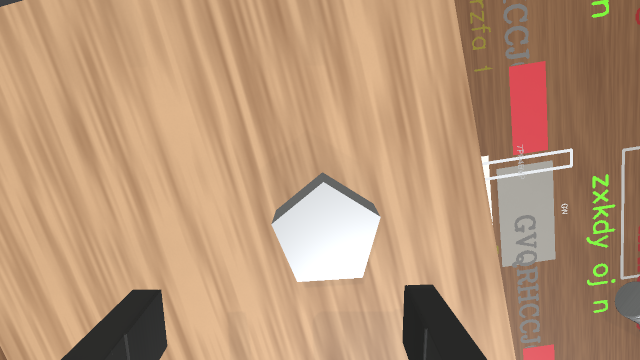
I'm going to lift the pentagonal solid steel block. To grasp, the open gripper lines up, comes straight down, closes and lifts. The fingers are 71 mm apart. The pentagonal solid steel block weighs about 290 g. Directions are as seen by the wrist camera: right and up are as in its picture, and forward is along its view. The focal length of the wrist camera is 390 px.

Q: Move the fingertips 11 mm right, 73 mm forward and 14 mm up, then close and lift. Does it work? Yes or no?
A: Yes
